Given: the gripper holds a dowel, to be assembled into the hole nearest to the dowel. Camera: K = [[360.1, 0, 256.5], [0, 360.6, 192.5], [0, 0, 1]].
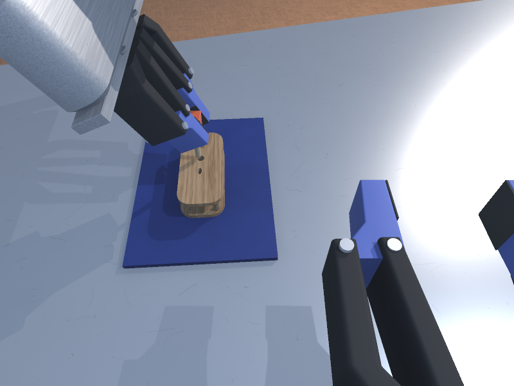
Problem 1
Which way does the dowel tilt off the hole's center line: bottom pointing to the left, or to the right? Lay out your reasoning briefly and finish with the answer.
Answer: Bottom at (198, 155)
30 mm back along its center line: (194, 128)
If it were straight, that would be at (192, 126)
The difference has a component of 1.6 px to the right
At about 1.43 px/mm, that's 1.6 / 1.43 = 1.1 mm
Its rear end leans asin(1.1 / 30) = 2° that way, so its bottom points to the left
=> left

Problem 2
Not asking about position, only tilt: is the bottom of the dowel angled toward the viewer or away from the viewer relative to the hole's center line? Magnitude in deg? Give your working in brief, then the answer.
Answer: Bottom at (198, 155)
30 mm back along its center line: (194, 128)
If it were straight, that would be at (192, 126)
The difference has a component of 2.2 px toward the viewer
At about 0.95 px/mm, that's 2.2 / 0.95 = 2.3 mm
Its rear end leans asin(2.3 / 30) = 4° that way, so its bottom points away from the viewer
=> away, 4°

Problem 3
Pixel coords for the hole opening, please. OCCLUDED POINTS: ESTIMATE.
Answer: (200, 158)

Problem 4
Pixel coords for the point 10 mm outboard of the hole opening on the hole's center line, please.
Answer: (198, 149)

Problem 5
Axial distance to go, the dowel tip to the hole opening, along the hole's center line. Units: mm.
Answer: 2.9 mm

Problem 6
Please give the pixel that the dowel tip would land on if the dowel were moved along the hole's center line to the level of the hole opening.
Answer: (198, 158)

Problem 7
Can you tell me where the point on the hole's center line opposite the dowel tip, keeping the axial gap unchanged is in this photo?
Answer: (200, 155)

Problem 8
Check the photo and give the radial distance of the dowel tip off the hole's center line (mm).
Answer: 1.3 mm
